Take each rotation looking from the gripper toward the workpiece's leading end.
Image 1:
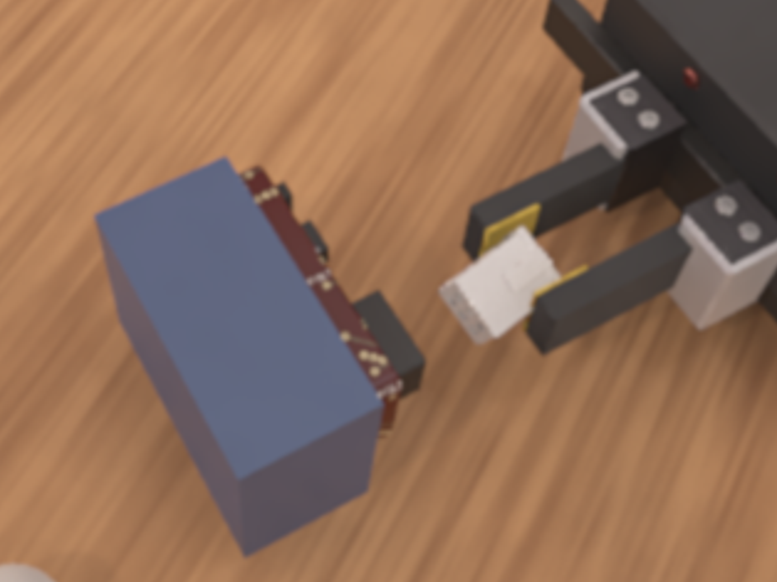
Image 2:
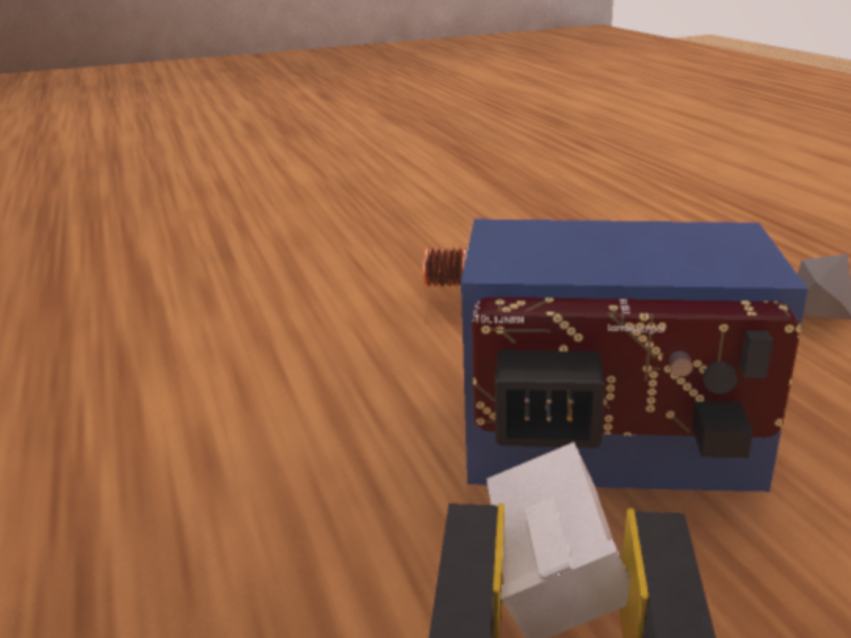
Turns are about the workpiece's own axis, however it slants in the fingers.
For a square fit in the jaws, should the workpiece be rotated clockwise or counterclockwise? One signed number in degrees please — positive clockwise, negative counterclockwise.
+22.7
